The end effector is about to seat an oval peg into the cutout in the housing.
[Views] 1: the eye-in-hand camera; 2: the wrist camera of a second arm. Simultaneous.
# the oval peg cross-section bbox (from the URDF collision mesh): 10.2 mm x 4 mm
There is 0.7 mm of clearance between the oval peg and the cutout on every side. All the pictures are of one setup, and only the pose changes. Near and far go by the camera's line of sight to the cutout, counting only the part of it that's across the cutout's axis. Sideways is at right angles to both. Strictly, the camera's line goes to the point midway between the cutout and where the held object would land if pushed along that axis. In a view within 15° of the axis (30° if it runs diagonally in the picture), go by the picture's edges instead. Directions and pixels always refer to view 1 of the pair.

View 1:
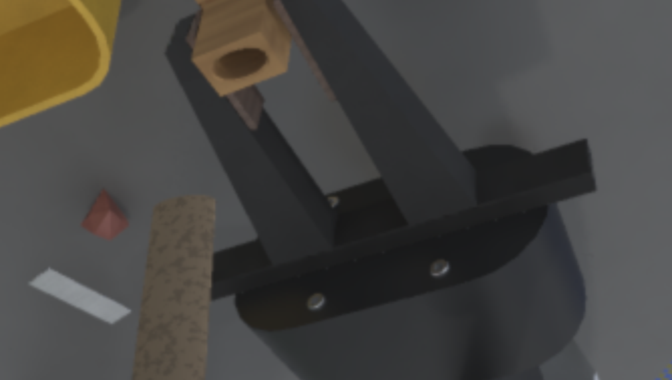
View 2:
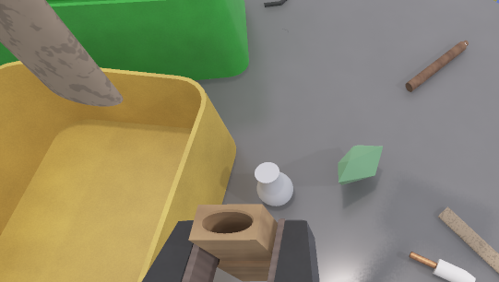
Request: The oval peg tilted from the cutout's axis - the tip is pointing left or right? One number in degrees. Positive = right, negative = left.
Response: -4
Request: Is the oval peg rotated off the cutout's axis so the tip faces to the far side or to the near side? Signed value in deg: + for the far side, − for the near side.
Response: 6
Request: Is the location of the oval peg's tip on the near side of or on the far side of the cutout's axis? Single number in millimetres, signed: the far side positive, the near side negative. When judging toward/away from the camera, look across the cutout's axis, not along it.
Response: 0
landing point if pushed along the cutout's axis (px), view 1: (216, 56)

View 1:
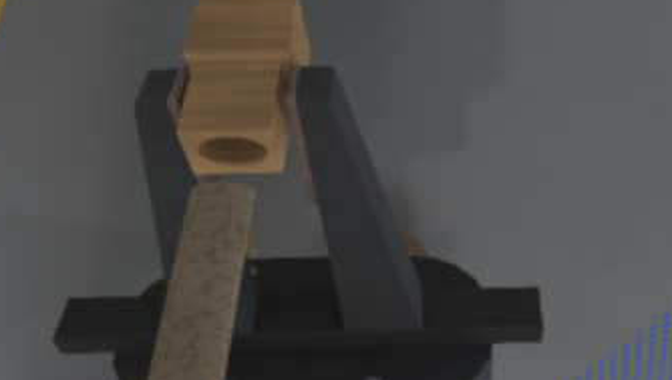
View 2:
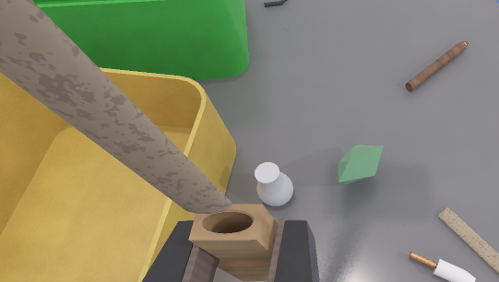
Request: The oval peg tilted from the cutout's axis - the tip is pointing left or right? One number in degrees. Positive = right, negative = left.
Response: 0
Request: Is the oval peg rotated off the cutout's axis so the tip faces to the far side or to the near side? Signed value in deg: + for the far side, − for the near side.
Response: 0
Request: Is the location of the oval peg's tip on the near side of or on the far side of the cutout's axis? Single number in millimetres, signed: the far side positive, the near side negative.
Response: 0
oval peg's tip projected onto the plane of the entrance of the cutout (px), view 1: (230, 152)

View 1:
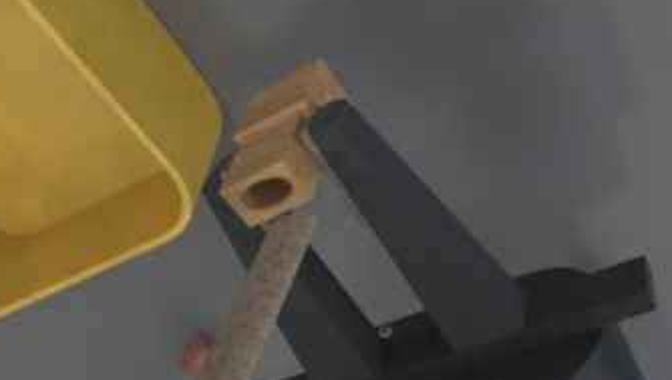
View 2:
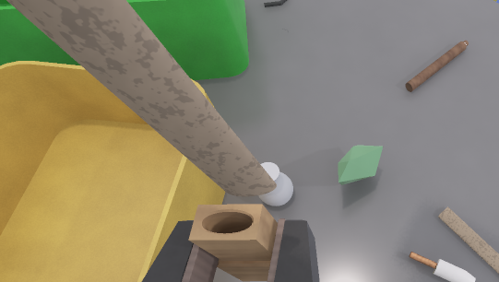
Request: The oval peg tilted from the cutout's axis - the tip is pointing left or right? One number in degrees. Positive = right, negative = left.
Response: 3
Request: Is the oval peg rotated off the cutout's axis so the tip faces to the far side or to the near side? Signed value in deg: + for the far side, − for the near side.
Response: -4
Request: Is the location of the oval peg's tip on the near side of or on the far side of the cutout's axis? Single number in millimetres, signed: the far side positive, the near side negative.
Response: -10
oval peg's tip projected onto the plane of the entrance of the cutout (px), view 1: (312, 170)
